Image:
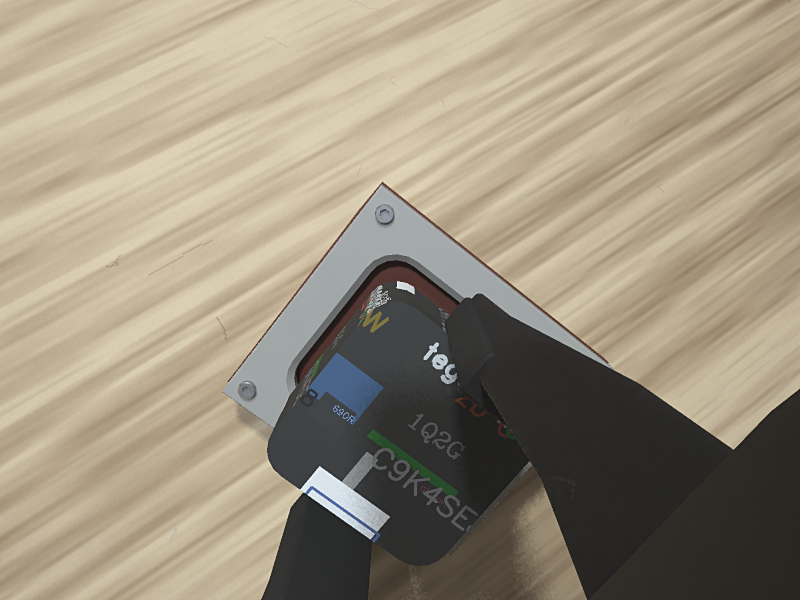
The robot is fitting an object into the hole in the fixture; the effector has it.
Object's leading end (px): (407, 402)
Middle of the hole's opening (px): (405, 372)
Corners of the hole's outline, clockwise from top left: (390, 249), (530, 358), (419, 486), (281, 386)
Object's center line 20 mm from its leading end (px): (407, 433)
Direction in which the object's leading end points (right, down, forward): [0.00, -0.22, 0.98]
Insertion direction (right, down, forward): [0.00, -0.22, 0.98]
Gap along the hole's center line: 0.024 m
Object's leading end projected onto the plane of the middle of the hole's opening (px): (406, 372)
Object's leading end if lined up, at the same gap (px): (405, 402)
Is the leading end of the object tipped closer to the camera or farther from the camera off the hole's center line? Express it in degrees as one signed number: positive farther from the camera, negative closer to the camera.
0
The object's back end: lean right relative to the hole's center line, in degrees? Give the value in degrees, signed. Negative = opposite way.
0
